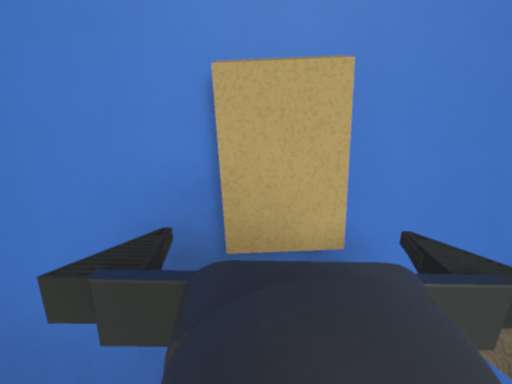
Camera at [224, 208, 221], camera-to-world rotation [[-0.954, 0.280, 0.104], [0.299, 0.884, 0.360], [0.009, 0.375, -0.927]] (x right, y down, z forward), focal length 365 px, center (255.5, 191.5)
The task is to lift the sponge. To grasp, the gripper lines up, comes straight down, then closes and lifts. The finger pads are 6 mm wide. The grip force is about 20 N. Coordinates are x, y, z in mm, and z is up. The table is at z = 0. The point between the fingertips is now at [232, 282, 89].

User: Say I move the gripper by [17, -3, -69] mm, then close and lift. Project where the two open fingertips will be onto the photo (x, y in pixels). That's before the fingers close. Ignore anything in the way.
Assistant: [167, 180] and [326, 183]

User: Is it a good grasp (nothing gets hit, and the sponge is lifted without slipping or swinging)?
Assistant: No.

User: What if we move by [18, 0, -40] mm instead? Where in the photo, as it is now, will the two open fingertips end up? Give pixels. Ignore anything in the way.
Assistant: [156, 205] and [337, 208]

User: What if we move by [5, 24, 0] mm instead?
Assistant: [182, 283] and [396, 286]

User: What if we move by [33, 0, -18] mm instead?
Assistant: [114, 234] and [315, 237]

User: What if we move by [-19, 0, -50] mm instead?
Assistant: [225, 179] and [401, 182]
